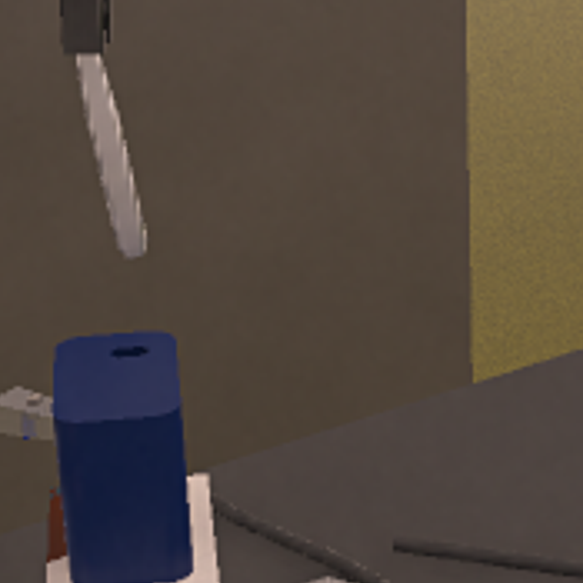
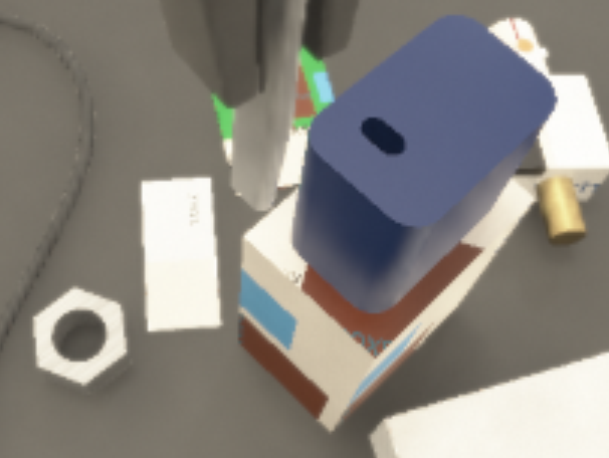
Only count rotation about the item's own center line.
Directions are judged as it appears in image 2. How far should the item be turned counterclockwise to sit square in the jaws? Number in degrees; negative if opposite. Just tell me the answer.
-8.8
